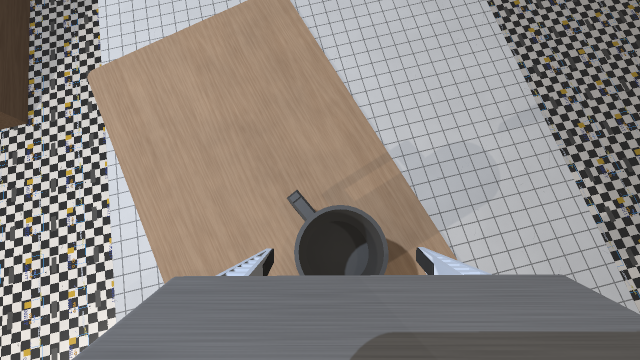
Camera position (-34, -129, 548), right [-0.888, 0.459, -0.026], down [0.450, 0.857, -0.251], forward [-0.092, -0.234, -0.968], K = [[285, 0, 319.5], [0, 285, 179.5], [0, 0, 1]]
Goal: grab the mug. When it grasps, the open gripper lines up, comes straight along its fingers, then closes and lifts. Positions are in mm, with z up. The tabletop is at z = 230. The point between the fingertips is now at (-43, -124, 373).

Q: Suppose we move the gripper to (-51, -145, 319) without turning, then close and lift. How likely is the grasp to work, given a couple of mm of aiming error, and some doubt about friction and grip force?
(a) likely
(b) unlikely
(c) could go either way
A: c

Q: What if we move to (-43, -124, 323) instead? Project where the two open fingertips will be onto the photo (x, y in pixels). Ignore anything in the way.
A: (285, 254) and (396, 254)

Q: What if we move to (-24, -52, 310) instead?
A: (306, 355) and (420, 355)

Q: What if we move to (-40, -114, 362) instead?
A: (280, 272) and (415, 271)

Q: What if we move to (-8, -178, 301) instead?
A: (227, 216) and (323, 215)
